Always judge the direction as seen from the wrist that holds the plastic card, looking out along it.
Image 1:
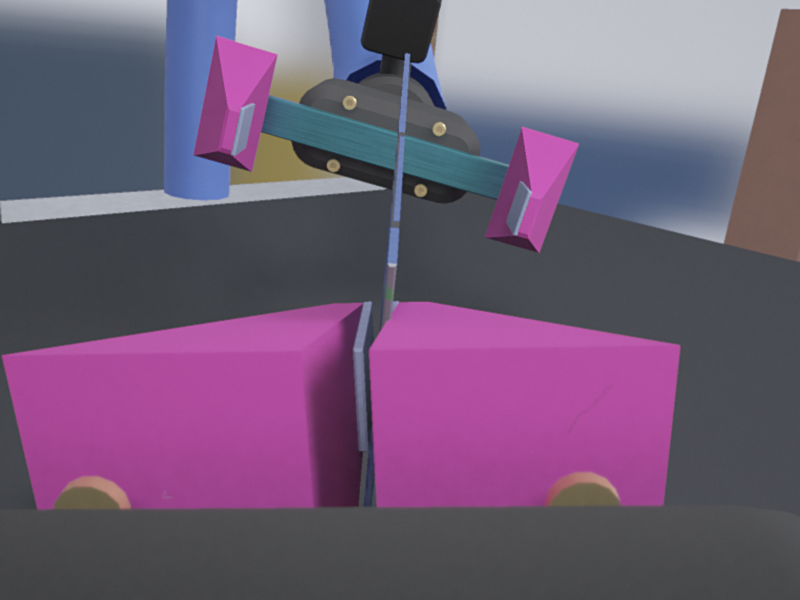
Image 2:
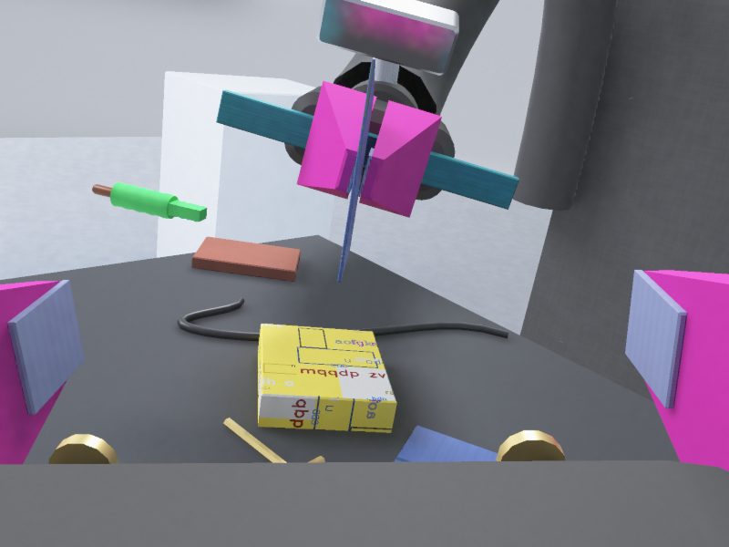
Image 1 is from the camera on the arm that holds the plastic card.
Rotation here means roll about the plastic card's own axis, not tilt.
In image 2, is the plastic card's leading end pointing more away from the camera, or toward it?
Toward

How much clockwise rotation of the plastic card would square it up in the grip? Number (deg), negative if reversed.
-7

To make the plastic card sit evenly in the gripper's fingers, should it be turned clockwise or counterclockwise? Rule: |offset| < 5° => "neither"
Counterclockwise
